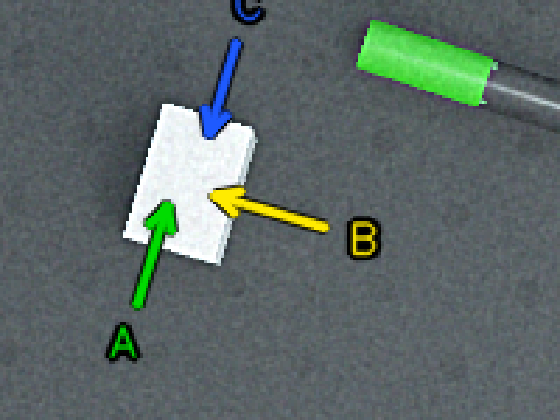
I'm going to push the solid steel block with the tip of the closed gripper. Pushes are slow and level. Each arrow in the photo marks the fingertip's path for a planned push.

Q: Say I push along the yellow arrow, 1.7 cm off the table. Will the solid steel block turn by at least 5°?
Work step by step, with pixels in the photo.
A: The push goes from (324, 227) to (215, 195).
In the photo, it goes mostly left.
The center of mass is at (192, 186).
The push's line passes through the center of mass.
Pushing left, through the center of mass, slides it with almost no turn.
Answer: No
